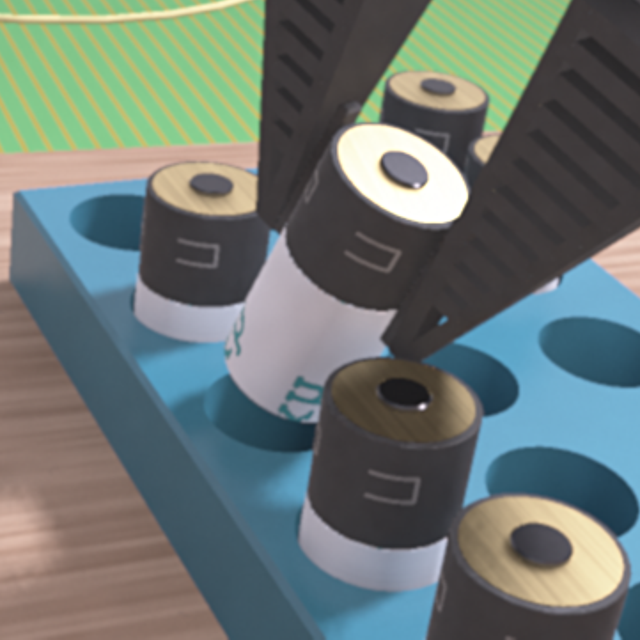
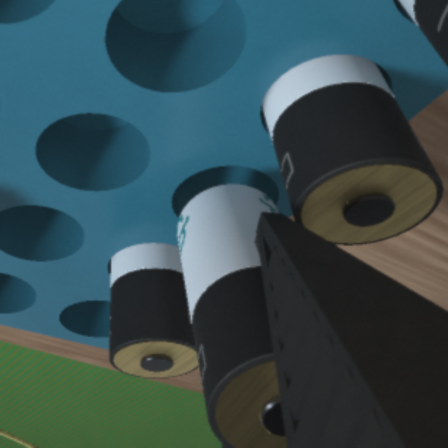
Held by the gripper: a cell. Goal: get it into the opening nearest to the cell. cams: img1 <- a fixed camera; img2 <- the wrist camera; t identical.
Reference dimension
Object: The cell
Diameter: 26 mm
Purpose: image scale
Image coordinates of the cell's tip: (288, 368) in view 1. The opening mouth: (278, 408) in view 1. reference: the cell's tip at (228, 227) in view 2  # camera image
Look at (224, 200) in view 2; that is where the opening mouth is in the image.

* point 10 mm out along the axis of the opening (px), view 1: (284, 363)
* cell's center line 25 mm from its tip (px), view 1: (342, 275)
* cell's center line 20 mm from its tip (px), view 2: (246, 283)
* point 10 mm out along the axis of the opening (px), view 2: (230, 232)
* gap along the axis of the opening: 9.1 mm
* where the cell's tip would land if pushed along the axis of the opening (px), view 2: (223, 198)
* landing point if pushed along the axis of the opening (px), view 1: (282, 409)
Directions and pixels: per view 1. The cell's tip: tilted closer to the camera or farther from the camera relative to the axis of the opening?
farther
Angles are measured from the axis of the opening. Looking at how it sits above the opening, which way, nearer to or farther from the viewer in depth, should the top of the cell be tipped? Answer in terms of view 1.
Away from the viewer
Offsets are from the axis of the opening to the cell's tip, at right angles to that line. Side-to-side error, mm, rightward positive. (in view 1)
0.9 mm
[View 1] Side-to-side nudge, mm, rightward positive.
-0.9 mm
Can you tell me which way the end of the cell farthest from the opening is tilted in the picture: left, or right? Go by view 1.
Right
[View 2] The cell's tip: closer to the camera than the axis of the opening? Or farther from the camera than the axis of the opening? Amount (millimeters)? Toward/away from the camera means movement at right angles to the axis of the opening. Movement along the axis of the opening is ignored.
0.9 mm closer
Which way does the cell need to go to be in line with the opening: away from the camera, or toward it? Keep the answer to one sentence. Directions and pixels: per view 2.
It needs to go away from the camera.
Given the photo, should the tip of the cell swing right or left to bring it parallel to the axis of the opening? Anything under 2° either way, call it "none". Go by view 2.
right
